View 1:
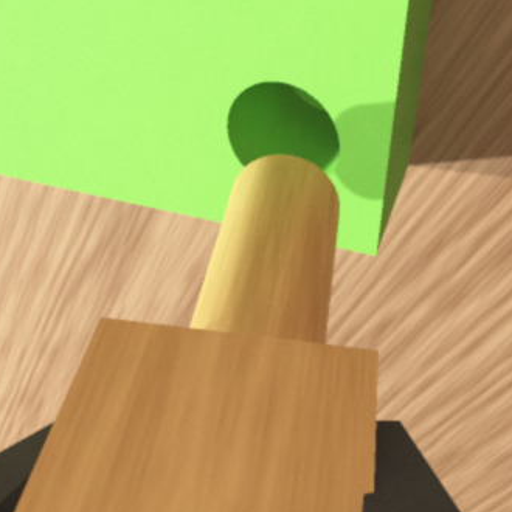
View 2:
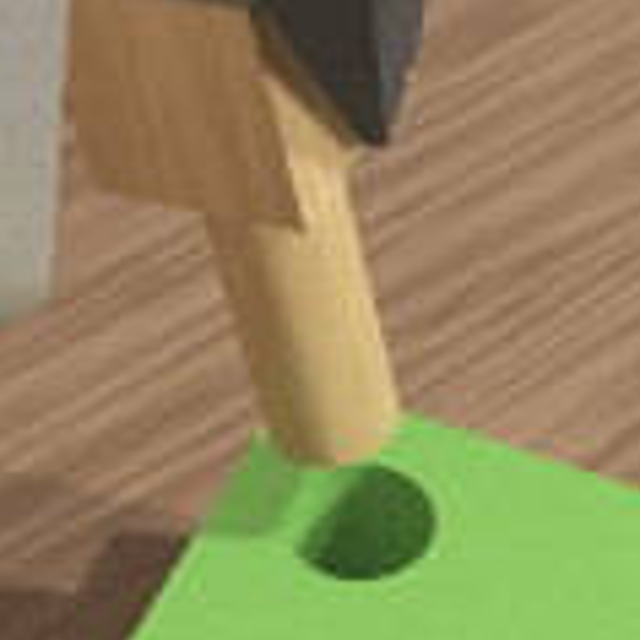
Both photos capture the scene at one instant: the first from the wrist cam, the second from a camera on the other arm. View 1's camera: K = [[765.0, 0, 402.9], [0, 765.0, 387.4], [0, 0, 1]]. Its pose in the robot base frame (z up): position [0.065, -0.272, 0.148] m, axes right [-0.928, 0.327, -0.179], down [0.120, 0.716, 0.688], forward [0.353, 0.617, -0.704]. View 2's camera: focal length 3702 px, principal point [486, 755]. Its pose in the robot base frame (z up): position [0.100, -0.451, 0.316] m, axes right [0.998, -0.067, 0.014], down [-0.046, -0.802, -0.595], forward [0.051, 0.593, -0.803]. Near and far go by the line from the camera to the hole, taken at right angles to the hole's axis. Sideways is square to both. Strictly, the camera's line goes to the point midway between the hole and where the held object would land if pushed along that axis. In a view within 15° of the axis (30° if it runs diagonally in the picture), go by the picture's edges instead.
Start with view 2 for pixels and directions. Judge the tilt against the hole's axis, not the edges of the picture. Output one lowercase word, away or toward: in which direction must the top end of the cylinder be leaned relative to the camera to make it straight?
toward
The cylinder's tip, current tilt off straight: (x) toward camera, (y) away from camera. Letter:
x
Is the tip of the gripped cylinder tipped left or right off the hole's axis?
Right
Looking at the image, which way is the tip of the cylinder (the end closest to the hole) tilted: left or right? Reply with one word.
right
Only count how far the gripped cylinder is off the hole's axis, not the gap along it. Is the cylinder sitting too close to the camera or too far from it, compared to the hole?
Too far
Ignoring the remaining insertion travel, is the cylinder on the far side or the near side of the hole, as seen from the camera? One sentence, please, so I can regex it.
It is on the far side.
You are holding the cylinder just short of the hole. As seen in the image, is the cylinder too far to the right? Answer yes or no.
No
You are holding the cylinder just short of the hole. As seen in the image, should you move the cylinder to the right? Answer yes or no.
Yes
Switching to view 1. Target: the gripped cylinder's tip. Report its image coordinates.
[286, 204]
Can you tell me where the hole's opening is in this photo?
[283, 139]
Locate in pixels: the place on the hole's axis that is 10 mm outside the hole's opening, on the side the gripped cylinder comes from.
[255, 182]
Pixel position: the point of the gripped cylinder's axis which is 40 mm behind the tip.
[224, 505]
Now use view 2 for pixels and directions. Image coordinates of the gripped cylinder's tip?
[333, 419]
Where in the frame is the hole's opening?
[359, 521]
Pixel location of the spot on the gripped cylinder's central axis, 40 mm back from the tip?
[234, 58]
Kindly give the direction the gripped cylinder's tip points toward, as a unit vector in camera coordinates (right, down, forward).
[0.16, 0.63, 0.76]
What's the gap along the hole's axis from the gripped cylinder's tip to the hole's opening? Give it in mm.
10 mm
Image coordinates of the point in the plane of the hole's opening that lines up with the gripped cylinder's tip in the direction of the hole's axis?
[335, 493]
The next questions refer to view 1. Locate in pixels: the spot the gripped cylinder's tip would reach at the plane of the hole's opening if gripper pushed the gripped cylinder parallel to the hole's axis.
[310, 161]
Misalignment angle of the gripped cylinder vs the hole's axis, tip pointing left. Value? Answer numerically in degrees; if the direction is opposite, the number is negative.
9
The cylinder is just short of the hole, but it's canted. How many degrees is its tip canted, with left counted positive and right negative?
+9°
